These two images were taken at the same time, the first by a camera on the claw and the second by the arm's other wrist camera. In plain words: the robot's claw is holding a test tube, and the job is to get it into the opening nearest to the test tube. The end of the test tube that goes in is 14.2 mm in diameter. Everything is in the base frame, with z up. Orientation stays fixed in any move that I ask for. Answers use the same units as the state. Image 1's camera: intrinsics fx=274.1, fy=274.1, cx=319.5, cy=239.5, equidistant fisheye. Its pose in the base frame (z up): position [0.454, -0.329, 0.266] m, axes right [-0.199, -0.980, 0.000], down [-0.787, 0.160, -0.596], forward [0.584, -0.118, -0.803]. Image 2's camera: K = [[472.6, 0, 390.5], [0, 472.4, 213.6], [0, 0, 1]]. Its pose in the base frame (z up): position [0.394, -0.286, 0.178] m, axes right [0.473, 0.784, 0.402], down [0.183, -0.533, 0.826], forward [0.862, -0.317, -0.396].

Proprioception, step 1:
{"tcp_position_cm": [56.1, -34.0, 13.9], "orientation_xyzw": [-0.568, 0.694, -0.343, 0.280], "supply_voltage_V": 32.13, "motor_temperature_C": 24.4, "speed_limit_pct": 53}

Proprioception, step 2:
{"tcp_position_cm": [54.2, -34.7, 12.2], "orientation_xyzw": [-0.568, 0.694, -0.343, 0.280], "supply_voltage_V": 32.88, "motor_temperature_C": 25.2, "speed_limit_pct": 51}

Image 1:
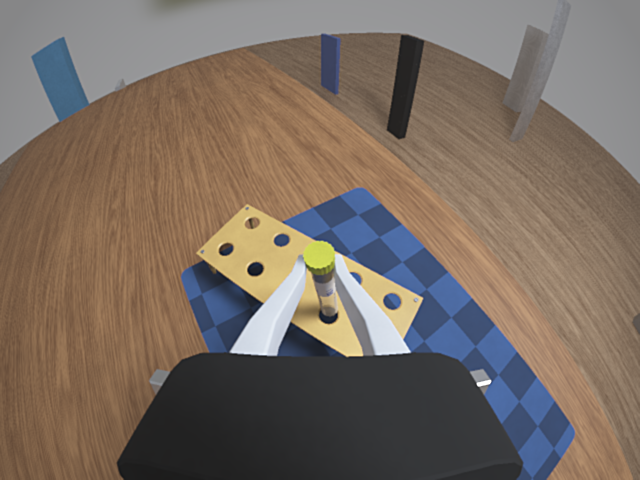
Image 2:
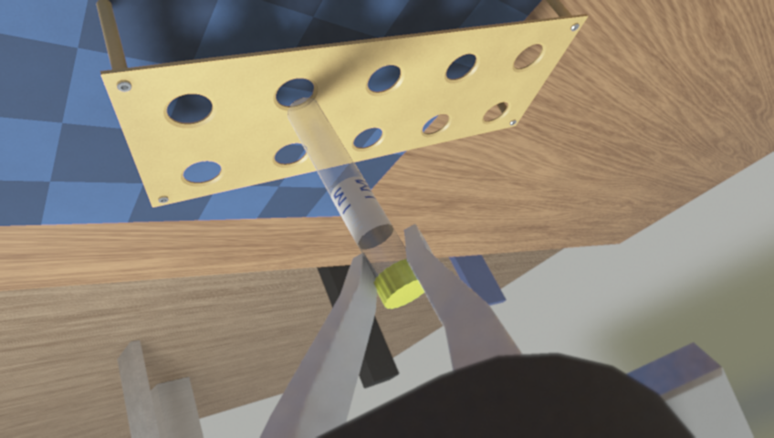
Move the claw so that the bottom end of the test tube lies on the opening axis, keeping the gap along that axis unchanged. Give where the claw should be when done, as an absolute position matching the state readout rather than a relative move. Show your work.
Now at [54.2, -34.7, 12.2]
Move by [-0.3, 0.2, 0.0]
x: 54.2 - 0.3 = 53.9
y: -34.7 + 0.2 = -34.5
z: 12.2 + 0.0 = 12.2
Answer: [53.9, -34.5, 12.2]
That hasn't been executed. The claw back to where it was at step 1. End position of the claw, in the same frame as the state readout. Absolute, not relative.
[56.1, -34.0, 13.9]
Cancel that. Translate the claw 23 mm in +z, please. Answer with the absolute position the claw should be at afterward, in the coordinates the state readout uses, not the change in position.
[54.2, -34.7, 14.5]
